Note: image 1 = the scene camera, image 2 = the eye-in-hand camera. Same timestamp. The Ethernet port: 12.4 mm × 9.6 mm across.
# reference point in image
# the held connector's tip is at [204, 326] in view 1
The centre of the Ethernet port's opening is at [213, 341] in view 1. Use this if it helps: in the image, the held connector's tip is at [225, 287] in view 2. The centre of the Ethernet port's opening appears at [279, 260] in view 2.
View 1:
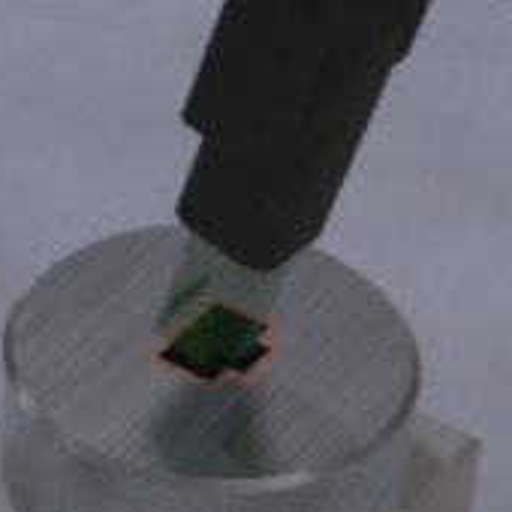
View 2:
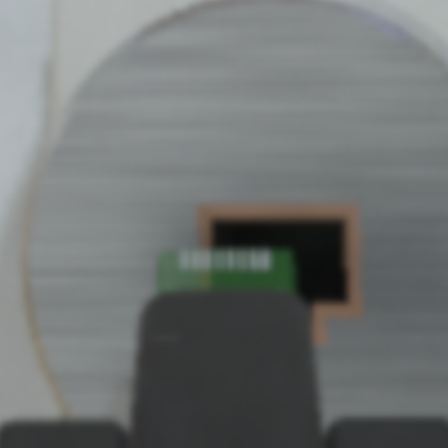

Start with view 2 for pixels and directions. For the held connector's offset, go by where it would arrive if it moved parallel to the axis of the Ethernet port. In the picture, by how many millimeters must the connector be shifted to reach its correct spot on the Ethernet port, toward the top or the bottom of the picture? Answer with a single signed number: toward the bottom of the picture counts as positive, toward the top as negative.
-1.2 mm

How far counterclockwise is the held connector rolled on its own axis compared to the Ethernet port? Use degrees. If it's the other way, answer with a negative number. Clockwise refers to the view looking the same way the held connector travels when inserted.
-2

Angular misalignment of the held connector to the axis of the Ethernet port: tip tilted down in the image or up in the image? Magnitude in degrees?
up, 12°

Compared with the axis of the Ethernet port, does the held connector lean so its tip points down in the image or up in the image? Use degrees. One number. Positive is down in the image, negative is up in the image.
-12
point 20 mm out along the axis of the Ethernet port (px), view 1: [225, 198]
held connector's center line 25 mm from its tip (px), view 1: [276, 152]
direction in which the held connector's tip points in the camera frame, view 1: [-0.28, 0.76, 0.58]
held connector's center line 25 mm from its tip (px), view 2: [225, 429]
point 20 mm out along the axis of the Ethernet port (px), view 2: [256, 309]
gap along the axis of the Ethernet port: 5.5 mm
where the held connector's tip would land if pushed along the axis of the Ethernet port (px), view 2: [232, 274]
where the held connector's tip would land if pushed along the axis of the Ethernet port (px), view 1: [201, 365]
